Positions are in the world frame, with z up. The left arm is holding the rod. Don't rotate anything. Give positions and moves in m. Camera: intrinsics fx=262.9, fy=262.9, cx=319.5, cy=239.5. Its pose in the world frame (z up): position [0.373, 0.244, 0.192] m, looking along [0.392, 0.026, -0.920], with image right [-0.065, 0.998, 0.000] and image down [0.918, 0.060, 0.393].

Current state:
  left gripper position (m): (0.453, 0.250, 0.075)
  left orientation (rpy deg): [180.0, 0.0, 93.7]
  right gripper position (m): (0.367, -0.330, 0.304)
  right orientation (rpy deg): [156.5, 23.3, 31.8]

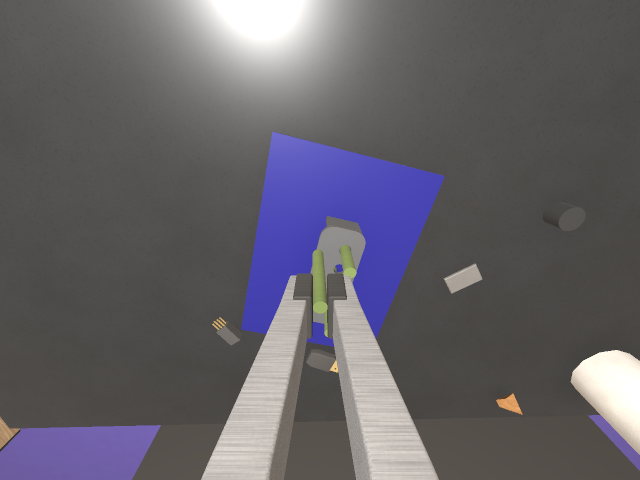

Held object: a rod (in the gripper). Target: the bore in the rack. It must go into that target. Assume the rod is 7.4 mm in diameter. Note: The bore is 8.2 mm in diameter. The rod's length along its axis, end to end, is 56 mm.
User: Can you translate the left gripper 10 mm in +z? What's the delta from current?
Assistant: (0.000, 0.000, 0.010)

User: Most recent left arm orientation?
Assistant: [180.0, 0.0, 93.7]

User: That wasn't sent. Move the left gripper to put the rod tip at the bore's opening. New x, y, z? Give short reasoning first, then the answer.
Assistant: Now at (0.453, 0.250, 0.075)
Move by (0.011, 0.016, 0.000)
x: 0.453 + 0.011 = 0.464
y: 0.250 + 0.016 = 0.266
z: 0.075 + 0.000 = 0.075
So: (0.464, 0.266, 0.075)
